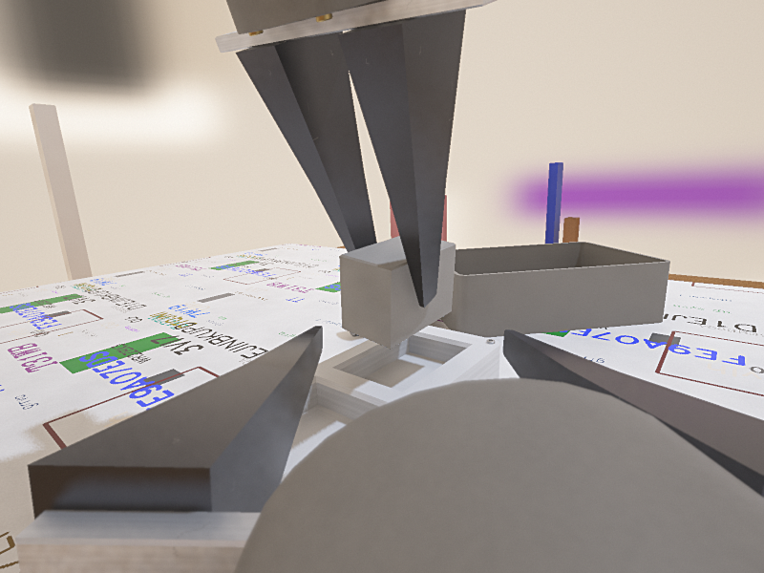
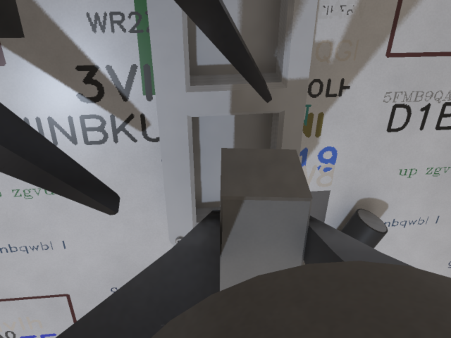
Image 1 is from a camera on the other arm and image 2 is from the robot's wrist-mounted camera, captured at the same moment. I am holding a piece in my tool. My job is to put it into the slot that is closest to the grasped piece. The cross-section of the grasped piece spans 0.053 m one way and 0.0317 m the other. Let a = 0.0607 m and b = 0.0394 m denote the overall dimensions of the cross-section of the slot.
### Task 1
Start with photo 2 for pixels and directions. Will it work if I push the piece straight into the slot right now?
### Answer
Not yet. Tilt the piece's tail end 5 degrees right and 6 degrees away from the camera, pivoting on its leading end. Shift the piece 5.6 mm left and 5.5 mm toward the camera. Then guide it straight in.
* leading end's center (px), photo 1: (399, 320)
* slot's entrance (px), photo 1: (405, 355)
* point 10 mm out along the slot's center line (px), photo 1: (405, 337)
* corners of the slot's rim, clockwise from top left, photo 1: (337, 367), (408, 331), (467, 344), (402, 388)
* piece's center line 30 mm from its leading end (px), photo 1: (399, 267)
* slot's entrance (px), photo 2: (235, 173)
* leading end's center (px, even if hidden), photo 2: (254, 200)
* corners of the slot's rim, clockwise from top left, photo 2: (191, 119), (280, 114), (271, 219), (196, 225)
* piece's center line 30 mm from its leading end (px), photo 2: (259, 241)
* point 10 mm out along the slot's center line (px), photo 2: (238, 185)
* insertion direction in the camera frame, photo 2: [-0.12, -0.54, 0.83]
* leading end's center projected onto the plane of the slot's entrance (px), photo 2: (248, 179)
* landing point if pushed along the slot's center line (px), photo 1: (399, 349)
